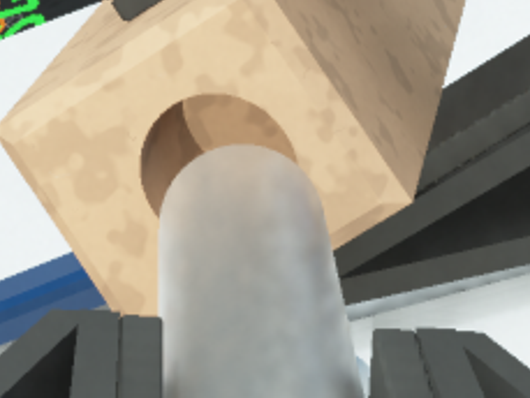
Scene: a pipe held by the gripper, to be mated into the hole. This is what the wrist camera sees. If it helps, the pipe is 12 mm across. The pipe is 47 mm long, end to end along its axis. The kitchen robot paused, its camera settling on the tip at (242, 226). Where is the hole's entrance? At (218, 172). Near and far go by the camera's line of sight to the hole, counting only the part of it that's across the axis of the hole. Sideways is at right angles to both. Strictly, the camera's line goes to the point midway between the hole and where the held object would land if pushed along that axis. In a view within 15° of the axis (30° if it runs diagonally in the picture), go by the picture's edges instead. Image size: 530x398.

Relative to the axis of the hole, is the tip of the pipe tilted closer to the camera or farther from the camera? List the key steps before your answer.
Tip at (242, 226)
20 mm back along its center line: (253, 336)
If it were straight, that would be at (185, 349)
The difference has a component of 40.5 px closer to the camera
At about 14.87 px/mm, that's 40.5 / 14.87 = 2.7 mm
Its back end leans asin(2.7 / 20) = 8° that way, so its tip points farther from the camera
Answer: farther
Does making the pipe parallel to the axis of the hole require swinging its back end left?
yes
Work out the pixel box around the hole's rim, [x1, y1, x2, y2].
[139, 93, 299, 251]
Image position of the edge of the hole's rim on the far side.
(185, 241)
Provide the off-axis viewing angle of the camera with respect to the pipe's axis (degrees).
19°
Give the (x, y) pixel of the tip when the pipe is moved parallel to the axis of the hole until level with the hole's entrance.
(259, 187)
